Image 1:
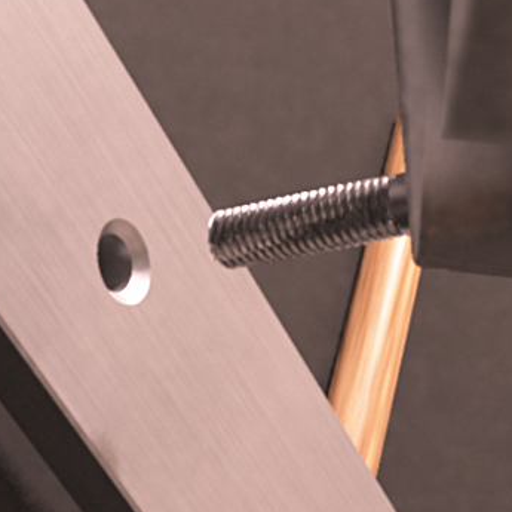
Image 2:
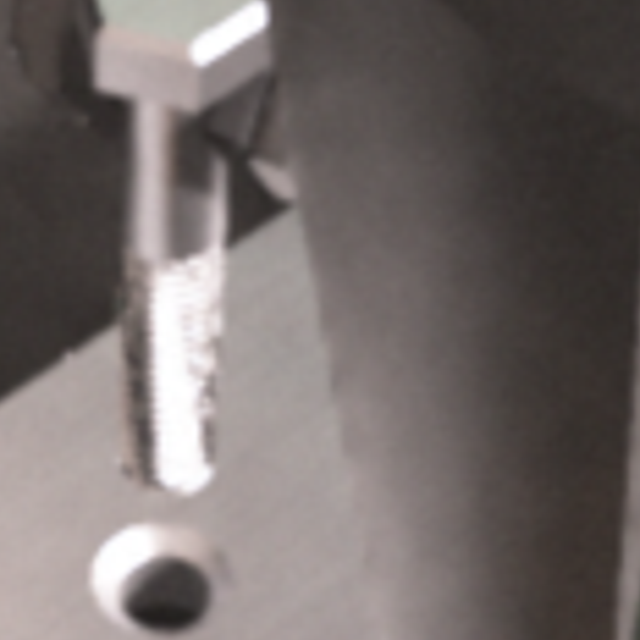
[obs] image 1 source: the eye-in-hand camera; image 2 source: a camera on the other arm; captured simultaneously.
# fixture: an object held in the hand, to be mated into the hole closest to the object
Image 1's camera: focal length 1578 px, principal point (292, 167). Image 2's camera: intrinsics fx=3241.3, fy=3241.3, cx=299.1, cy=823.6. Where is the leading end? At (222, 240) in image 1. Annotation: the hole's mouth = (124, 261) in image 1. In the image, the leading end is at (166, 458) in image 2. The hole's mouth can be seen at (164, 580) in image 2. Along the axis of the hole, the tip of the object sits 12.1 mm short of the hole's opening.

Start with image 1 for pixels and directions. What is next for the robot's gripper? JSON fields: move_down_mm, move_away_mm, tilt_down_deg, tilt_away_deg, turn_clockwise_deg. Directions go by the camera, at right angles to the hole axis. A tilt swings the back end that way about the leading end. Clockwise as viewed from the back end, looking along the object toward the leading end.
{"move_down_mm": 0.0, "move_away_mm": 0.0, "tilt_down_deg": 0, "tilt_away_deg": 0, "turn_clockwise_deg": 0}
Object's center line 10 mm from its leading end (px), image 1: (309, 223)
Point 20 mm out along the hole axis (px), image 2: (168, 372)
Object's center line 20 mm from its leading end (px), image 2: (170, 227)
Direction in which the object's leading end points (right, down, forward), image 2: [-0.04, 0.55, 0.84]
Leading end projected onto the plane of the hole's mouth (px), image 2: (164, 580)
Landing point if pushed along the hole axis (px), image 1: (124, 260)
